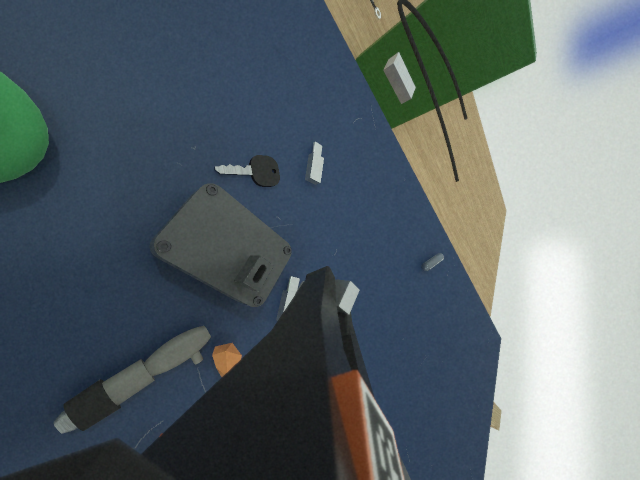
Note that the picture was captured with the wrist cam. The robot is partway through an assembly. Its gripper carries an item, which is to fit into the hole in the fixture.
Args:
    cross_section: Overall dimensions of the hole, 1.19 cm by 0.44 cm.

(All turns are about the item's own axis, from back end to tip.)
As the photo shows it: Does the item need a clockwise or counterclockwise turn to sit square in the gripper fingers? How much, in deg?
Clockwise, 19°

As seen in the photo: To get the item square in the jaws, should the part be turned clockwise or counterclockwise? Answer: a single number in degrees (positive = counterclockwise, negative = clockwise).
-19

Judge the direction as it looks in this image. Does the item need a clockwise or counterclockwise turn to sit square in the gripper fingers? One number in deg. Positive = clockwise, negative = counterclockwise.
19
